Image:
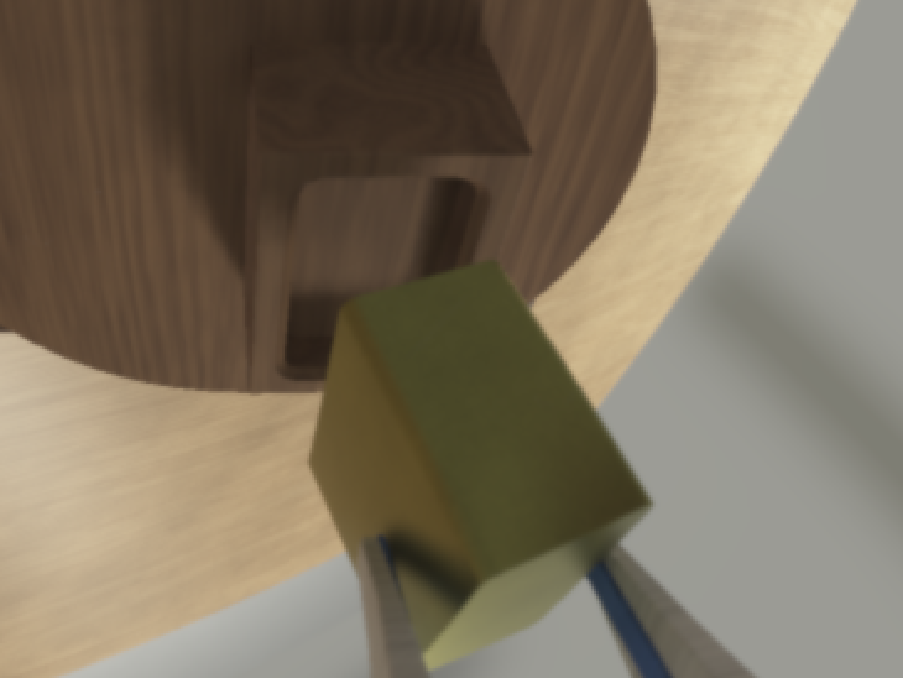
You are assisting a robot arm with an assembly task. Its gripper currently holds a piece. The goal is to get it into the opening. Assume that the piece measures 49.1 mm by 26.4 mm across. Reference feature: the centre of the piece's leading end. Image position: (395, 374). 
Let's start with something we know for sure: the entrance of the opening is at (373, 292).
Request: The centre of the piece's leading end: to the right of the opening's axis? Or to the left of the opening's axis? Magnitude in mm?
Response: Right, 1.4 mm
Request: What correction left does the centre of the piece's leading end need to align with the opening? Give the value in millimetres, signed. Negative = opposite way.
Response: +1.4
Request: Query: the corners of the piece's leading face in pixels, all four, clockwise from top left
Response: (341, 300), (502, 255), (433, 427), (306, 468)
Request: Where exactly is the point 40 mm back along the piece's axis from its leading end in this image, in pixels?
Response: (507, 589)
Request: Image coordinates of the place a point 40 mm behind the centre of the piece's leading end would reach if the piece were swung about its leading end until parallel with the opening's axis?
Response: (429, 608)
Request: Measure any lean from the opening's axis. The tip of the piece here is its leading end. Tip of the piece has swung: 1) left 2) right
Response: 1
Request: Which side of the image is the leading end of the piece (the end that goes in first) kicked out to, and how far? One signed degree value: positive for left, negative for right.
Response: 16.7°
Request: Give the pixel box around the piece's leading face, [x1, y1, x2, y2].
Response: [306, 255, 502, 468]
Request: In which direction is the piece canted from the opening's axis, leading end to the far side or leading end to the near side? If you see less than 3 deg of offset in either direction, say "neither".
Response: Near side
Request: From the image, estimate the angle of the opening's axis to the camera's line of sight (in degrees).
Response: 51.5 deg
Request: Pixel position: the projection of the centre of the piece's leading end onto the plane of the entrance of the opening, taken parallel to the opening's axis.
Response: (380, 281)
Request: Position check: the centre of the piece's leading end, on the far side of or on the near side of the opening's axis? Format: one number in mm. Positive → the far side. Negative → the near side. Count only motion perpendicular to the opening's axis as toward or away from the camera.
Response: -2.7
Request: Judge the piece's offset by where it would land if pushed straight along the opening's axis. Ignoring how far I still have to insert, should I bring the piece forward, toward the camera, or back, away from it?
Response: I should bring it back.
